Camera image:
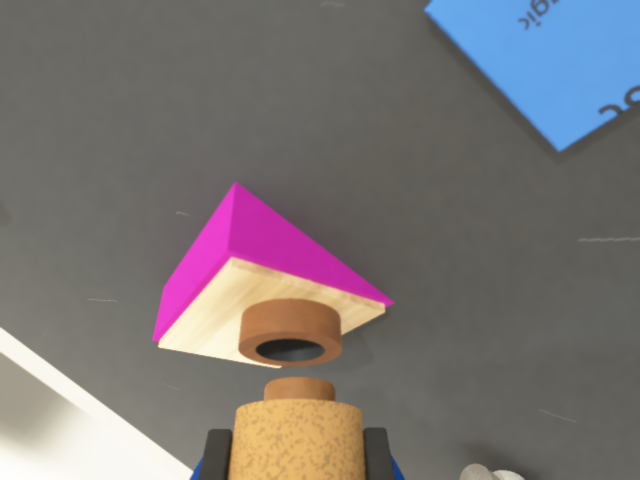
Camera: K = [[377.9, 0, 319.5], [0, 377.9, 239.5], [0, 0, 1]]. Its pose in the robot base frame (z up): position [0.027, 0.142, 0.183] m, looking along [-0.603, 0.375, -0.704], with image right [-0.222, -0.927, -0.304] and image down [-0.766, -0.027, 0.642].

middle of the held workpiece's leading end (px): [300, 386]
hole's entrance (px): [290, 351]
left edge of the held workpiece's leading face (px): [266, 385]
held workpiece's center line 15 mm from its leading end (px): [298, 435]
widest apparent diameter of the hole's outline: 70 px
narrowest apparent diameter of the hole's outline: 23 px
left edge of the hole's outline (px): [255, 350]
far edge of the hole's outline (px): [290, 361]
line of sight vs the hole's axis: 71°
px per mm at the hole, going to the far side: 0.9
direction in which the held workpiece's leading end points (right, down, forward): [0.00, -0.81, 0.58]

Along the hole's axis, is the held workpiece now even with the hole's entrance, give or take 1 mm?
no
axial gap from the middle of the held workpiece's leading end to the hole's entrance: 12 mm
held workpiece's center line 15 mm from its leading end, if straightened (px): [299, 435]
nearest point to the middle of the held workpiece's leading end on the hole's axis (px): [289, 385]
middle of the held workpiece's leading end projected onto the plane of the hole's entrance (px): [301, 352]

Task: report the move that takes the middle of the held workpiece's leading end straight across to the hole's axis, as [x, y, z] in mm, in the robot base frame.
[2.7, 2.9, 1.6]

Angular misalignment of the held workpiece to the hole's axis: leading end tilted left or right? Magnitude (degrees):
1° right

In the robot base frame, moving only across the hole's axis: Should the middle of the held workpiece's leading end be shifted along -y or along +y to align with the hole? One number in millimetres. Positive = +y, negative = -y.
3

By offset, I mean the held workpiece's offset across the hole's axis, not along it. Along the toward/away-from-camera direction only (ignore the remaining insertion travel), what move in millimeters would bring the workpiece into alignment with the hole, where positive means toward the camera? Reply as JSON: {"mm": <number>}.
{"mm": 2}

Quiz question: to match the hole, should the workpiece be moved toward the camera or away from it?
Toward it

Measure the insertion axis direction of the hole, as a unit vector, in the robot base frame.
[0.28, 0.25, -0.93]

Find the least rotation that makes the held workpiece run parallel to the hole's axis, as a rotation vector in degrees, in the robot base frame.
[1, -1, 0]

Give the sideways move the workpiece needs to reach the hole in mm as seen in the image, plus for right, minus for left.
-4 mm

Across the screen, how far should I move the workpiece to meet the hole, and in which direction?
4 mm to the left
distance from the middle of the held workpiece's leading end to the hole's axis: 4 mm
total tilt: 1°
